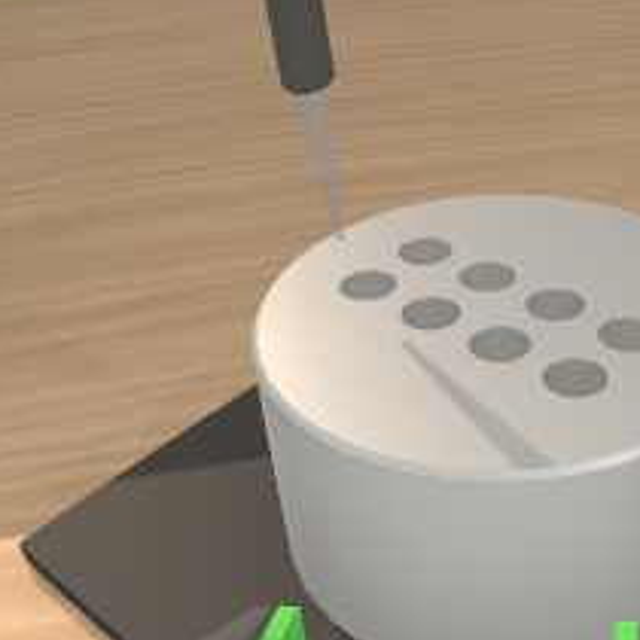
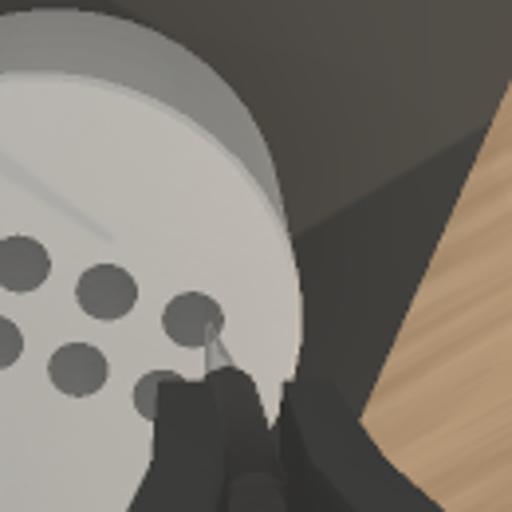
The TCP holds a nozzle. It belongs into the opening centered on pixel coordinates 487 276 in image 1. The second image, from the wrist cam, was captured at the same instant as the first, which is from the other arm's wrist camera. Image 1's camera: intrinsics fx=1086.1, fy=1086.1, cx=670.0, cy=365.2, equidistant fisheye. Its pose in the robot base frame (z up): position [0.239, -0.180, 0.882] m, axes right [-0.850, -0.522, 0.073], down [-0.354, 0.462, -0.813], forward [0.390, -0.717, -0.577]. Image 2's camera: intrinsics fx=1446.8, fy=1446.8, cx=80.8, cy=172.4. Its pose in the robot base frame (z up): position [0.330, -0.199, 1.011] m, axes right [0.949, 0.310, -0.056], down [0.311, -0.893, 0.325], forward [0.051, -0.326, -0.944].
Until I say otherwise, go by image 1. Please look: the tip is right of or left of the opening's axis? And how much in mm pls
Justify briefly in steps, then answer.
Tip at (340, 239), opening at (487, 276)
Gap along the axis ≈ 11.9 mm
Pushed straight in, it lands at (346, 295)
Its miss has a component of 142.6 px left
Scale that way ≈ 5.29 px/mm
Offset = 142.6 / 5.29 = 27.0 mm
So: left, 27.0 mm

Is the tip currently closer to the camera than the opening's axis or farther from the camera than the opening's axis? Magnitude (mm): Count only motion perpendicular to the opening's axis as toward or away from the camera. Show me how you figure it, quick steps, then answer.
Image 1: tip at (340, 239), opening at (487, 276)
Image 2: tip at (208, 325), opening at (78, 369)
Let g be the gap along the axis, d the offset away from image 1's camera, and s the offset to the right in image 1
s ≈ -27.0 mm
In image 1 it looks 7.5 mm out along the axis: 0.86 g + 0.51 d + 0.04 s = 7.5
In image 2 it looks 20.8 mm across the axis (right is positive): 0.55 d - 0.84 s = 20.8
Solving: g = 12.0 mm, d = -3.4 mm
So: closer, 3.4 mm

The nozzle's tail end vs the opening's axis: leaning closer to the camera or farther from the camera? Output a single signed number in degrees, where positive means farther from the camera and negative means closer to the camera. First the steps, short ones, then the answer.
Tip at (340, 239)
30 mm back along its center line: (310, 89)
If it were straight, that would be at (328, 83)
The difference has a component of 4.5 px closer to the camera
At about 2.14 px/mm, that's 4.5 / 2.14 = 2.1 mm
Its tail end leans asin(2.1 / 30) = 4° that way, so its tip points farther from the camera
So: -4

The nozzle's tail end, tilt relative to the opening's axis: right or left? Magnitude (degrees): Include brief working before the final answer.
Tip at (340, 239)
30 mm back along its center line: (310, 89)
If it were straight, that would be at (328, 83)
The difference has a component of 17.2 px left
At about 5.91 px/mm, that's 17.2 / 5.91 = 2.9 mm
Its tail end leans asin(2.9 / 30) = 6° that way, so its tip points right
So: left, 6 degrees

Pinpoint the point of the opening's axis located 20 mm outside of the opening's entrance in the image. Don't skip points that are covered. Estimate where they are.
(486, 182)

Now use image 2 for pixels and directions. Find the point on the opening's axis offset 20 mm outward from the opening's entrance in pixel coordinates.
(71, 424)

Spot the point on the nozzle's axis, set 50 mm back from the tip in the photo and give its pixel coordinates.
(240, 446)

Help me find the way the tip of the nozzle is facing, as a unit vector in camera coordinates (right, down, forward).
[0.00, -0.22, 0.97]

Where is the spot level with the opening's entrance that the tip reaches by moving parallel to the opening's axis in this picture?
(206, 296)

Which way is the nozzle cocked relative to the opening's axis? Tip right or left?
left
